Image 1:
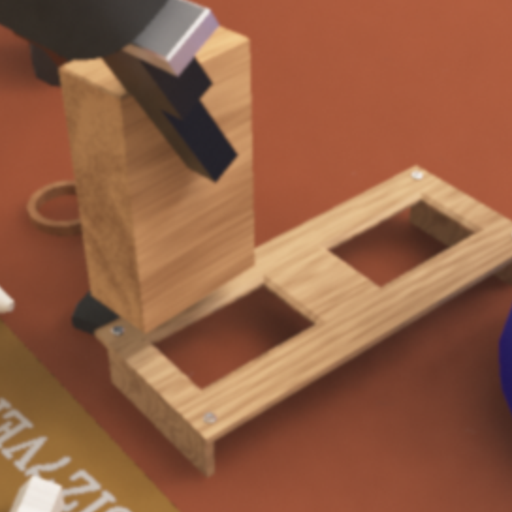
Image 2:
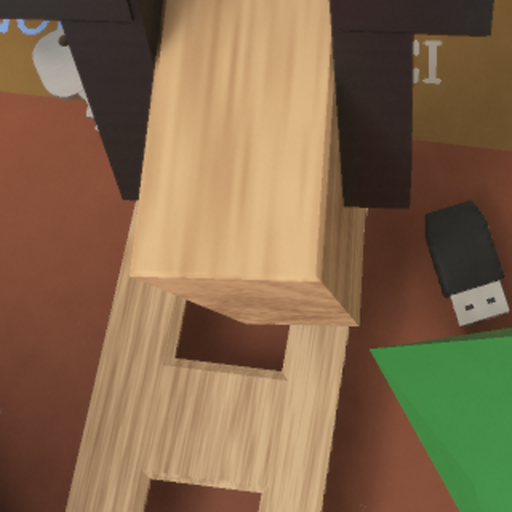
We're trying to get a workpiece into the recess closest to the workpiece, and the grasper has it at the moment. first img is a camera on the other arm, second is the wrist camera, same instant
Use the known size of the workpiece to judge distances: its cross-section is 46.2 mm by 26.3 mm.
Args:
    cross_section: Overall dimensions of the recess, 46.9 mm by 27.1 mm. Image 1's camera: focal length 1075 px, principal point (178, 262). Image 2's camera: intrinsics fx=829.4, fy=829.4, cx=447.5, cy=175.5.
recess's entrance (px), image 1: (233, 330)
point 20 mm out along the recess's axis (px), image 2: (224, 256)
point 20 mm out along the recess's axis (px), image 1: (232, 283)
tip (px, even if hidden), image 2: (309, 227)
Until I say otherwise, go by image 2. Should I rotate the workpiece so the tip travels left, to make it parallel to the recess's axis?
no
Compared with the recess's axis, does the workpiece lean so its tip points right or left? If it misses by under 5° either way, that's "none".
none
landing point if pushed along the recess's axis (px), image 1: (176, 316)
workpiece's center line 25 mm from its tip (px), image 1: (168, 218)
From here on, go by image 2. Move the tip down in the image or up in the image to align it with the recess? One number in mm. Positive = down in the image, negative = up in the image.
8
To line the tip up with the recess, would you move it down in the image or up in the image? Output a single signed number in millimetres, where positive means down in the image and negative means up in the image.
8
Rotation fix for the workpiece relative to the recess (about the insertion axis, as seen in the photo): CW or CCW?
CW
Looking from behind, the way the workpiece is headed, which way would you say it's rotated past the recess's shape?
Counterclockwise.
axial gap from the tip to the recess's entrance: 15 mm
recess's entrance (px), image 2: (244, 270)
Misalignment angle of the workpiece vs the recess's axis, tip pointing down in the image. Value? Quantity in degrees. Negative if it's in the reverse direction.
-1
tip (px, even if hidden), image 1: (174, 282)
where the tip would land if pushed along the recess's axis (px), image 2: (318, 239)
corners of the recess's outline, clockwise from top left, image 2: (209, 175), (312, 187), (281, 371), (172, 357)
